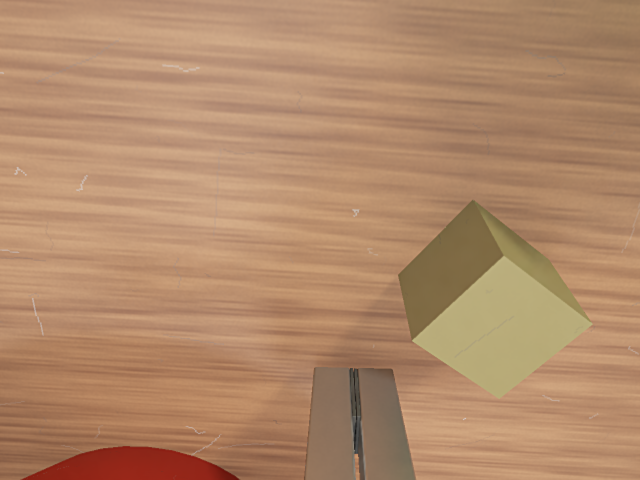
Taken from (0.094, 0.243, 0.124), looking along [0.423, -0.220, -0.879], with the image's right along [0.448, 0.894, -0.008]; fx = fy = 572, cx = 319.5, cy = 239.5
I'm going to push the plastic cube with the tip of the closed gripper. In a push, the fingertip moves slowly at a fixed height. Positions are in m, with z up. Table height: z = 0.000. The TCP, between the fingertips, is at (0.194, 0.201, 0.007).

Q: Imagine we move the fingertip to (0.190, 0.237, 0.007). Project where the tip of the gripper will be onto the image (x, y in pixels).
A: (472, 328)

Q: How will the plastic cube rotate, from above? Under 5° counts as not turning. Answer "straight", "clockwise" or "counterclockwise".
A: counterclockwise

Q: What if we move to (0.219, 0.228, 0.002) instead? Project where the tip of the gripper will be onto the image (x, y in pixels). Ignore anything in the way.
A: (472, 400)

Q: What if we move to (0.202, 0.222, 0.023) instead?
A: (445, 426)
